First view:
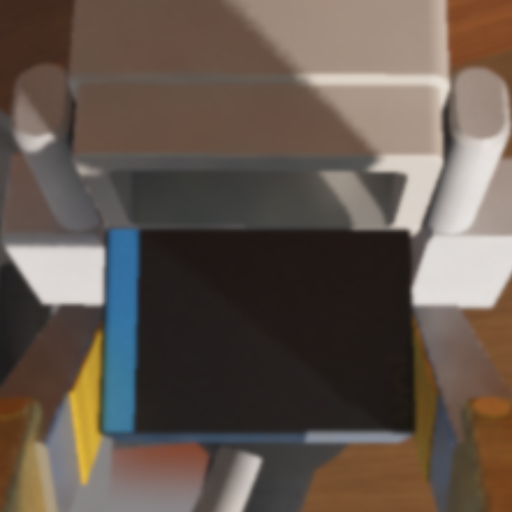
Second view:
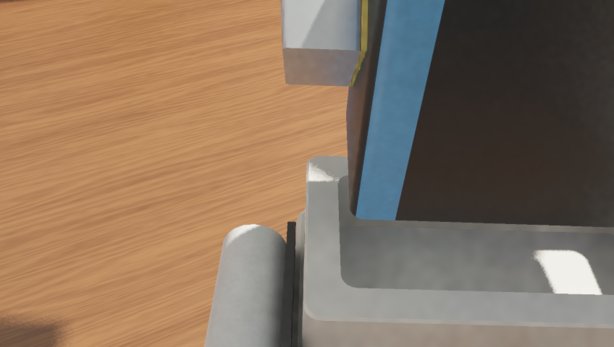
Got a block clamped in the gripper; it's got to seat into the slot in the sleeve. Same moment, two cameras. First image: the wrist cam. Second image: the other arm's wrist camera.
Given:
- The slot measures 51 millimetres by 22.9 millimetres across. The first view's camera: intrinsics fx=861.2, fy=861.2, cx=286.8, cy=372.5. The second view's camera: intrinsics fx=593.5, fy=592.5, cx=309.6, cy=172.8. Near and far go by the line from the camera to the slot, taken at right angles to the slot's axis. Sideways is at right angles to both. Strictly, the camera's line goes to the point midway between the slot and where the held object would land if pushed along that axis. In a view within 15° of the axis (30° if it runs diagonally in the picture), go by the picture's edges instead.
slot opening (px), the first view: x=260, y=200
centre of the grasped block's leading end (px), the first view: x=260, y=247
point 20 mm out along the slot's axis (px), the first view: x=258, y=305
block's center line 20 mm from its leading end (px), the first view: x=259, y=360
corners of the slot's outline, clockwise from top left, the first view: x=106, y=169, x=410, y=171, x=393, y=227, x=130, y=225
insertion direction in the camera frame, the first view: [0.01, -0.97, 0.24]
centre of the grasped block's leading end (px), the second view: x=523, y=164
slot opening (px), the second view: x=509, y=230
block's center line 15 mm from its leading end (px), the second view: x=560, y=81
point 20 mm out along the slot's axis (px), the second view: x=548, y=123
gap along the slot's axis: 10.3 mm
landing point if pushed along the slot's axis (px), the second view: x=505, y=215
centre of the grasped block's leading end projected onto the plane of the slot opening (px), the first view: x=260, y=192
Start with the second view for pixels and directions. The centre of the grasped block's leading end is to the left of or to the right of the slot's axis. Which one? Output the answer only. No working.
left
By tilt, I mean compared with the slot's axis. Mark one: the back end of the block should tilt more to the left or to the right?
left
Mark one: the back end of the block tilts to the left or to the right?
right
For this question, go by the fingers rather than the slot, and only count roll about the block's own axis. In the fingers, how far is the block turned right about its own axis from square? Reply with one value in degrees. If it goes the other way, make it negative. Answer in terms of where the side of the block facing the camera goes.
0
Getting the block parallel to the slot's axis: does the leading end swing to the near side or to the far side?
near side
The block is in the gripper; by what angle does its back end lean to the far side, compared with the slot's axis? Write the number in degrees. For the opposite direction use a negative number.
-5
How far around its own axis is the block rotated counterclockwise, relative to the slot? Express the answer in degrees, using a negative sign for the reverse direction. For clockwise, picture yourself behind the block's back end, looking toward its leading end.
0
